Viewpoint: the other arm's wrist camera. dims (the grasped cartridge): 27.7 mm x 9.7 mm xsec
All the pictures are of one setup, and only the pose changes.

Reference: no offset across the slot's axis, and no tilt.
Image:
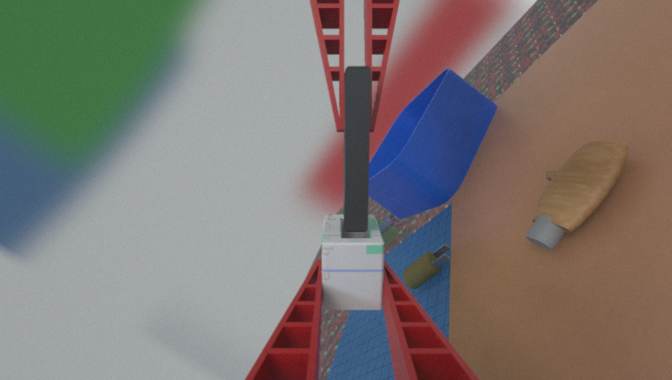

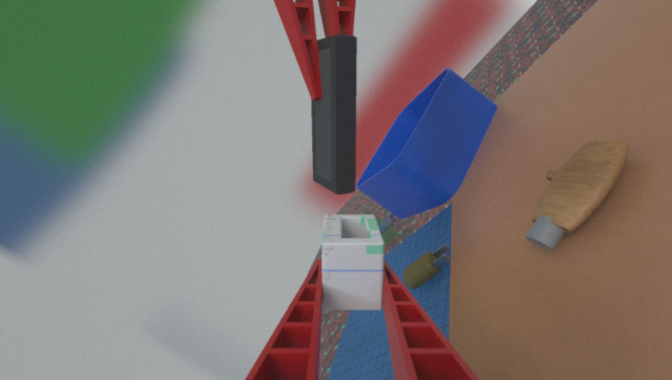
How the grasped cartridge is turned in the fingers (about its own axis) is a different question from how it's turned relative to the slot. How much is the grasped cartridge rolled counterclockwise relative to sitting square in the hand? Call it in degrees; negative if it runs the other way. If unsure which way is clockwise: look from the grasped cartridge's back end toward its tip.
0.0
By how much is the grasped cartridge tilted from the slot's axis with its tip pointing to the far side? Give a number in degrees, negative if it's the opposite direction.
2.8
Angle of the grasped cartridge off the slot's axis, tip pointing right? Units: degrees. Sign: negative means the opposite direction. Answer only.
0.2
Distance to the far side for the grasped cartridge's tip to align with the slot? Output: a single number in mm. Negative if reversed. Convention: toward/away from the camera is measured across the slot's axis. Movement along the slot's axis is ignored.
-12.8
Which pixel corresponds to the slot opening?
(354, 226)
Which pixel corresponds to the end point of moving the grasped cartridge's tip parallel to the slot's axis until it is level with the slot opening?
(333, 218)
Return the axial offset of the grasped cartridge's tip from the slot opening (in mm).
15.7

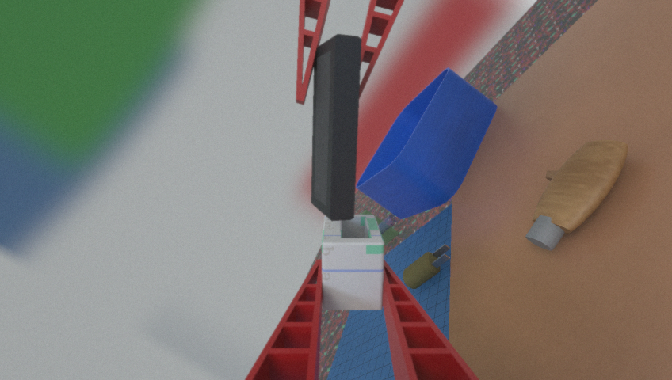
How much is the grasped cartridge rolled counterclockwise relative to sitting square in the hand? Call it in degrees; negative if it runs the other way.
18.0
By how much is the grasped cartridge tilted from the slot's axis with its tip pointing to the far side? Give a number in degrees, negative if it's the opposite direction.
-2.1
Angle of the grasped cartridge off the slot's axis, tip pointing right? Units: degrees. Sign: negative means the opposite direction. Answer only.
-1.8
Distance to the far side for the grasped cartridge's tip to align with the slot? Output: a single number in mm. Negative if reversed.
14.2
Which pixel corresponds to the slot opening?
(354, 226)
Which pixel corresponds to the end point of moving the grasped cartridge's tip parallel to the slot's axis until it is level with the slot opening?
(331, 237)
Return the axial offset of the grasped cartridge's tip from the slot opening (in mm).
10.9

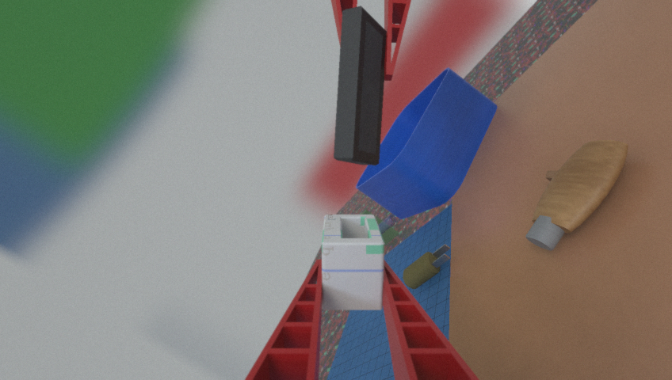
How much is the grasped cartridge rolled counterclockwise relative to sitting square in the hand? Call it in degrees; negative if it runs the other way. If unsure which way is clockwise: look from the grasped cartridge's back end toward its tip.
-31.2
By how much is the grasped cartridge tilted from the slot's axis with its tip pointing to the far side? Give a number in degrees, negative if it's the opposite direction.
-12.5
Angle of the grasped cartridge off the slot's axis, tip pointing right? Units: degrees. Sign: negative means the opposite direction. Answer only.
-2.8
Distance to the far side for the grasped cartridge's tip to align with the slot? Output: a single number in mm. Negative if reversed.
-10.3
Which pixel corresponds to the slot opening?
(354, 226)
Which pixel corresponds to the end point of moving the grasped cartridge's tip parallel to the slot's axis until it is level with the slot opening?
(356, 219)
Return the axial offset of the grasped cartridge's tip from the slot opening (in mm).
28.0

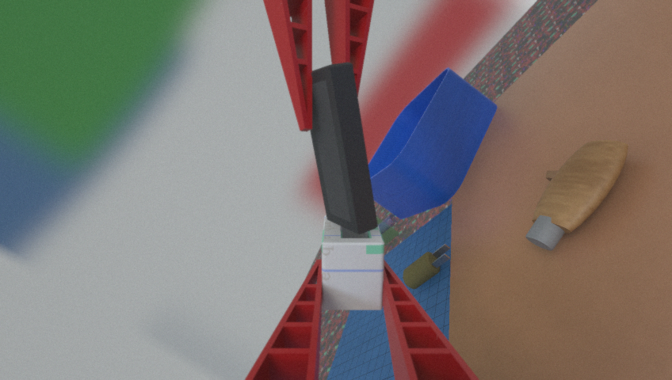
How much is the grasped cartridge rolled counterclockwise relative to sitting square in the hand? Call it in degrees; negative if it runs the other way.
-0.5
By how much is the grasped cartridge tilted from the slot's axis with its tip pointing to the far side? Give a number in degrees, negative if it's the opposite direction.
2.1
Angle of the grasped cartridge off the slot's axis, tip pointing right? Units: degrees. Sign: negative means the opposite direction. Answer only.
9.9
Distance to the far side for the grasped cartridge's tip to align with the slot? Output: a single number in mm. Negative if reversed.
5.4
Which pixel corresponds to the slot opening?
(354, 226)
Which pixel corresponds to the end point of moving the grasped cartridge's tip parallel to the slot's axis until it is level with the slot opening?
(351, 230)
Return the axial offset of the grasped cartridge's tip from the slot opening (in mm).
2.5
